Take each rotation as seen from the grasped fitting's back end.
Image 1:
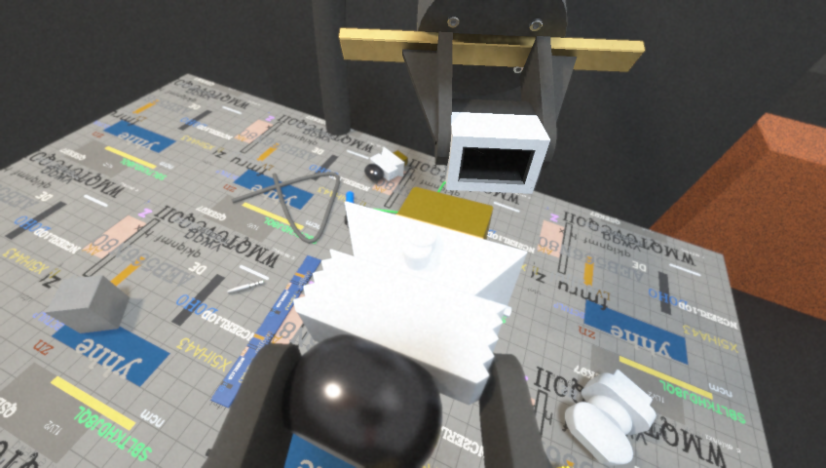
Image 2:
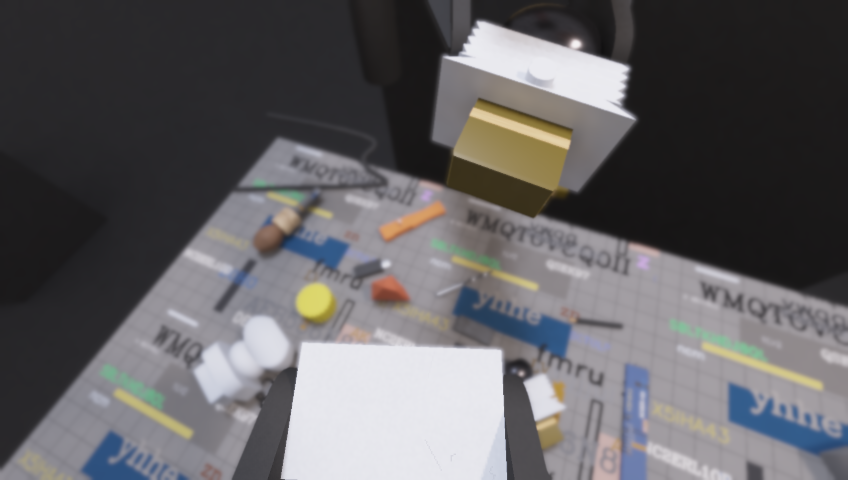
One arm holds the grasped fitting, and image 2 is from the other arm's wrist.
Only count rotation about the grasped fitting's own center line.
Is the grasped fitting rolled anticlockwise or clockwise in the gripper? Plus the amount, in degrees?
anticlockwise, 3°
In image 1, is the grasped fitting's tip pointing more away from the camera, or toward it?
away
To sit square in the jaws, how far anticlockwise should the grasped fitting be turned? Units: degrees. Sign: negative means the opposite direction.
-3
